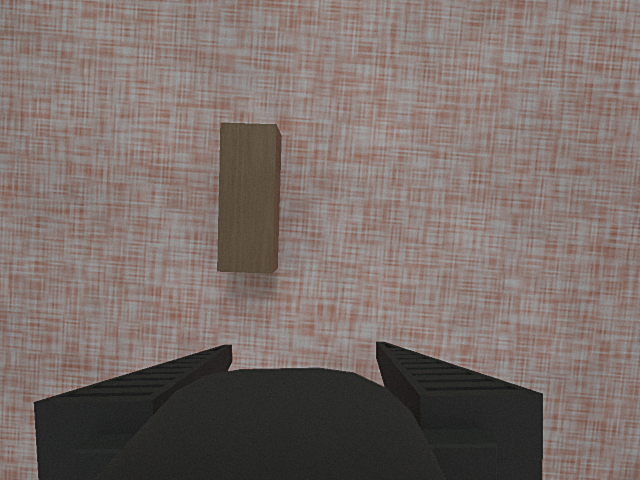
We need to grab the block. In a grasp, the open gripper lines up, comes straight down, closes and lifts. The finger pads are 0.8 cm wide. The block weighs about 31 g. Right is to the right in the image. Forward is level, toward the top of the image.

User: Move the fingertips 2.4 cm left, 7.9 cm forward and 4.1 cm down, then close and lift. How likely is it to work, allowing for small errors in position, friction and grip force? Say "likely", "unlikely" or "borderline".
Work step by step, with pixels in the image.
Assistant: Open fingertips: [211, 187] and [323, 184]
Their height above the table: 1.2 cm
Way in: clear.
The fingers overlap it by 0.8 cm from their tips.
Width at the pads: 3.0 cm
Once gripped, the pads press on it about 5° from head-on.
Weight: about 31 g
Center of mass: [250, 200], 0.8 cm horizontally from the middle of where it's gripped
The pads can hold that.
Answer: likely
